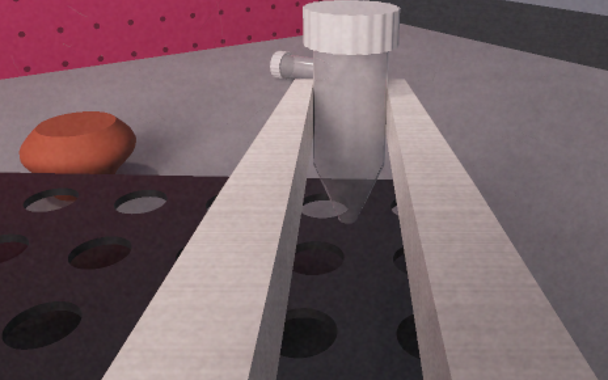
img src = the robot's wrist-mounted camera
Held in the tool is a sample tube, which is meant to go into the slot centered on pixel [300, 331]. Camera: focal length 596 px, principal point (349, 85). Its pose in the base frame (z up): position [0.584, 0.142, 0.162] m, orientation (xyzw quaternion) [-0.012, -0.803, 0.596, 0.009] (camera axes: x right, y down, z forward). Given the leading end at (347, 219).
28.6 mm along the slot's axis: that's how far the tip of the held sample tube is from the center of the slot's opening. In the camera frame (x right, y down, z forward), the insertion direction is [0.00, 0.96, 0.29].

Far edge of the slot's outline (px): (301, 308)
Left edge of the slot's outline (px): (264, 332)
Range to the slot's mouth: 16.3 cm
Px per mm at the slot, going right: 4.0
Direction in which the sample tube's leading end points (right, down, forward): [-0.02, 0.96, 0.29]
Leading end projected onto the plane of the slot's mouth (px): (347, 317)

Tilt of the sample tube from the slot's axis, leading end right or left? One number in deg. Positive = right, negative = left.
-1

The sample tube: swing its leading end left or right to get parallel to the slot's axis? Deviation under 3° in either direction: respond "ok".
ok

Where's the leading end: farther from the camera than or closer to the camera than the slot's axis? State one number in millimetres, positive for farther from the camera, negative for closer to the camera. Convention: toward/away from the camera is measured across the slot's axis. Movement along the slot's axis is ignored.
5

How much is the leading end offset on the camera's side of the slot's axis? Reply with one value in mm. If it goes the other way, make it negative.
-5

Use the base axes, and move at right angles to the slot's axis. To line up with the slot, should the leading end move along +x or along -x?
+x

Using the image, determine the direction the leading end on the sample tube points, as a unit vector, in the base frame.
[0.02, 0.00, -1.00]

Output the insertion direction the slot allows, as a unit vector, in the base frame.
[0.00, 0.00, -1.00]

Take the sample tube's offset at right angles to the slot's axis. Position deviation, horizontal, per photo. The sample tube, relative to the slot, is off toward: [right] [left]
Right

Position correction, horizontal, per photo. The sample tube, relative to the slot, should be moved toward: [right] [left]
Left
